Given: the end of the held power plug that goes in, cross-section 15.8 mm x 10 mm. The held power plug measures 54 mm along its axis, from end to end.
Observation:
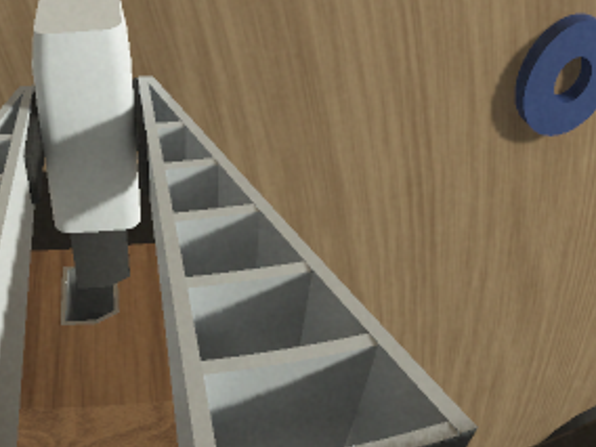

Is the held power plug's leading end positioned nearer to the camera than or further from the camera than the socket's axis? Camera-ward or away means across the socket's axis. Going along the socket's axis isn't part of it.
nearer
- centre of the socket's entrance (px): [89, 293]
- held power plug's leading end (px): [103, 260]
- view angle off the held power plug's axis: 46°
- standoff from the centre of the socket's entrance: 14 mm
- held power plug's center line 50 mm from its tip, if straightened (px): [79, 34]
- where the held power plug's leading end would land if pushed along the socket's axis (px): [108, 304]
